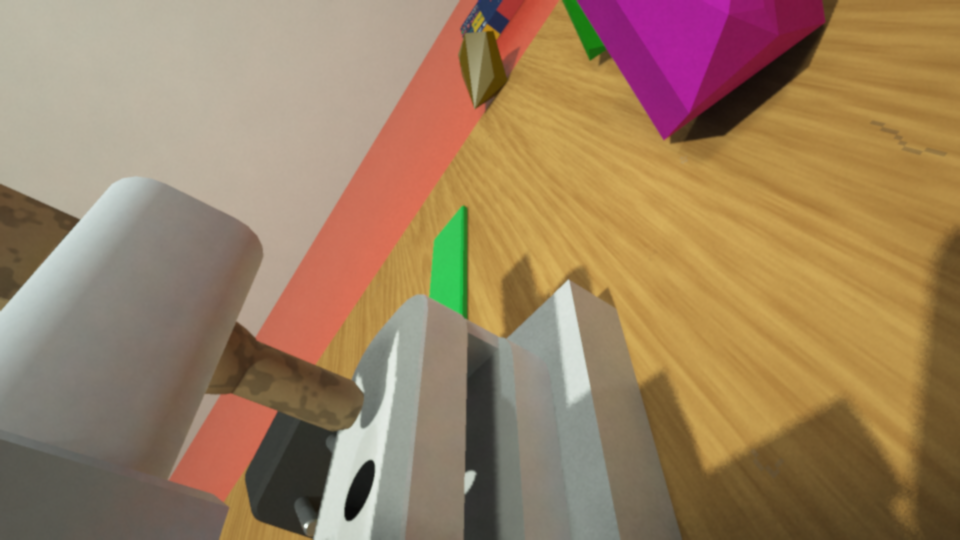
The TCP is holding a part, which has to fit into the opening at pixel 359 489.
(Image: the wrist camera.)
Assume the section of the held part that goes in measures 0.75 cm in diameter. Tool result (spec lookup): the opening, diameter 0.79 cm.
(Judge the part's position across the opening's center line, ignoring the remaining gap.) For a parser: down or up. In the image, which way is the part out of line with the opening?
up
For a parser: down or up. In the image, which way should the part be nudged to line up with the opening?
down
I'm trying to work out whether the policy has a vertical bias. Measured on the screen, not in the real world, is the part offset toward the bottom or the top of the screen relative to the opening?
Top
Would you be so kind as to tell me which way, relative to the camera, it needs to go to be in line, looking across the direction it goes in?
Toward the camera
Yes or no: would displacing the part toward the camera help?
Yes
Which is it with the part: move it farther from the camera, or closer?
Move it closer to the camera, 7.3 mm.
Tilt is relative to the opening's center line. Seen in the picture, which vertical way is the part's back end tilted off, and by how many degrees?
Down, 2°
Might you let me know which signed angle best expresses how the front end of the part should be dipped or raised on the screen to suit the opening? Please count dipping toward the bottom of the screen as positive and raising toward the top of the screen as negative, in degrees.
+2°
